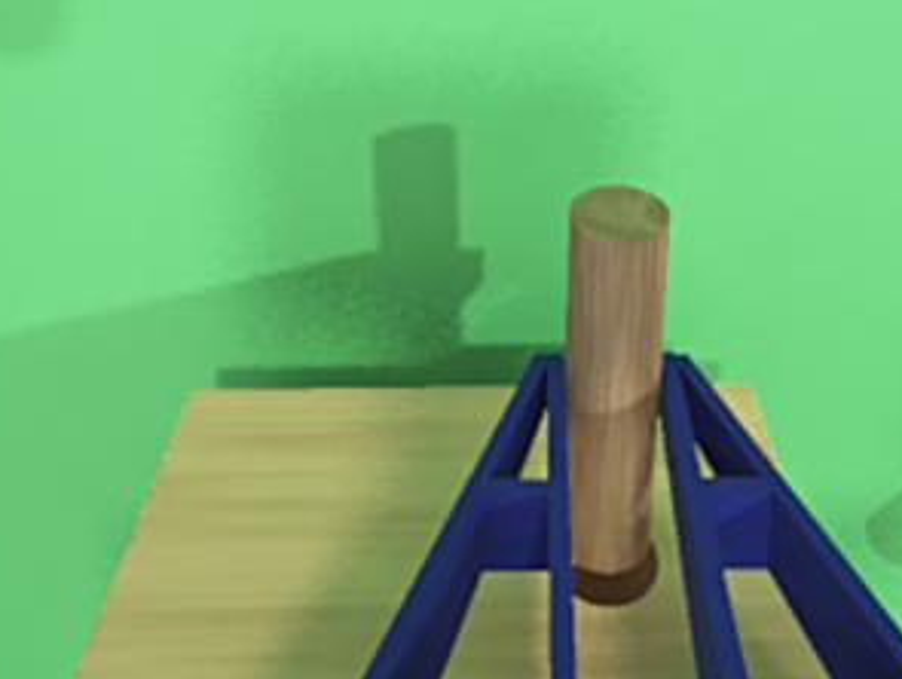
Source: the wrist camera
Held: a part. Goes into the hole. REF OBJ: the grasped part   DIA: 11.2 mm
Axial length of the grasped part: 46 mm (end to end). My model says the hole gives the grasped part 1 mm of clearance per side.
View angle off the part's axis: 41.3 degrees
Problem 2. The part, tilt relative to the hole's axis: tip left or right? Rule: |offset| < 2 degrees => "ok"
ok
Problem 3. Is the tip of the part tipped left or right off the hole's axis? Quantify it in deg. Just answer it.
Right, 0.5 degrees
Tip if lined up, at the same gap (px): (606, 545)
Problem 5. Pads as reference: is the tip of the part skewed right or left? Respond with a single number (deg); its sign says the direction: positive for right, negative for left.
-1.0
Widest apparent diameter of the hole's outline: 107 px
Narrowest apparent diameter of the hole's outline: 91 px
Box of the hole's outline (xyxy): [552, 515, 658, 607]
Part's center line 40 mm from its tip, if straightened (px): (621, 254)
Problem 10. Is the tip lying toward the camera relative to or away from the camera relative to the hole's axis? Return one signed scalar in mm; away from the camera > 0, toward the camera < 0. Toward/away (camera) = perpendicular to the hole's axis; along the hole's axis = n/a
+1.8
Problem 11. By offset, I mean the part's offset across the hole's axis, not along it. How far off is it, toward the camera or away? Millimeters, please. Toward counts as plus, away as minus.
-1.8 mm
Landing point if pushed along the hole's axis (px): (604, 546)
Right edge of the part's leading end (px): (650, 536)
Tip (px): (605, 532)
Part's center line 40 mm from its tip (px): (617, 261)
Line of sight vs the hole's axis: 42.1 degrees
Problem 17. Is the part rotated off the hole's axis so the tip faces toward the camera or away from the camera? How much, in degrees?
Away, 1.9 degrees
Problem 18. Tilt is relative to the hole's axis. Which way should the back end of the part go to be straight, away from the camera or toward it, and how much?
Away from the camera, 1.9 degrees.
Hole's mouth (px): (605, 558)
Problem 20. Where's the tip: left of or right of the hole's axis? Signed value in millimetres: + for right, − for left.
-0.2
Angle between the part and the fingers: 86.5 degrees
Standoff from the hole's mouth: 2.2 mm
